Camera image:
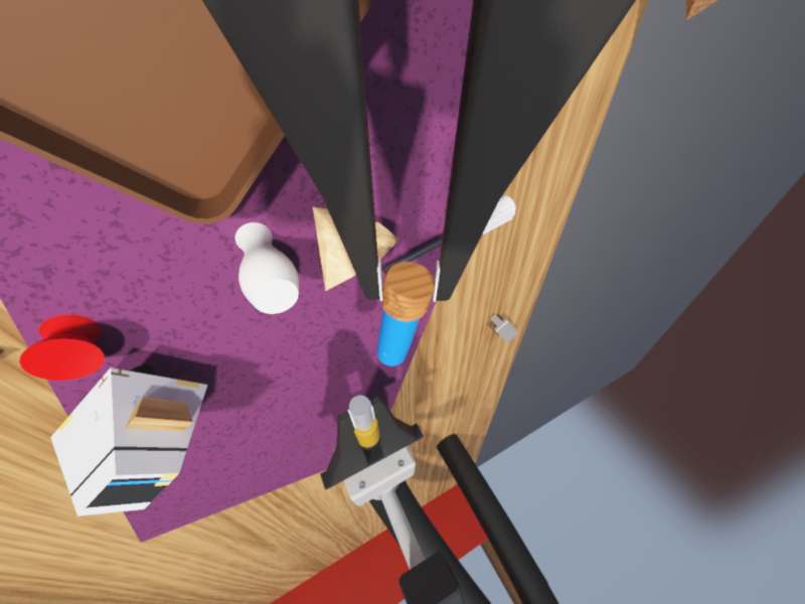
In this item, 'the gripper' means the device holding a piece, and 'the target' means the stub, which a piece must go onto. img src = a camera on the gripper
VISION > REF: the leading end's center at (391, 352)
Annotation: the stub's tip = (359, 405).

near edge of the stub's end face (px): (360, 415)
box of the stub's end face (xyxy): [349, 395, 370, 415]
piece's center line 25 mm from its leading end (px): (397, 329)
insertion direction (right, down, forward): [0.00, 0.61, 0.80]
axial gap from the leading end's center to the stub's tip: 0.43 cm
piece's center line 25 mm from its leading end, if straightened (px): (390, 329)
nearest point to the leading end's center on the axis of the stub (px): (358, 402)
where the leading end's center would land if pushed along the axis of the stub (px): (391, 356)

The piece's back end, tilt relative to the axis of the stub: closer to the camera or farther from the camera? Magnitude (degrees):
2.3 deg closer

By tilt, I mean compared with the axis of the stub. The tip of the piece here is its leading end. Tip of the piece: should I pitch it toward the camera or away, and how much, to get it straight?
Toward, 2.3°

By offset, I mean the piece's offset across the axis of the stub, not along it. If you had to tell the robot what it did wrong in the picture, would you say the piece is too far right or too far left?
I'd say it's too far right.

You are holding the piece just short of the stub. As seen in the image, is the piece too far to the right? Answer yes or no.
Yes

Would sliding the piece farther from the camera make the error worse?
Yes
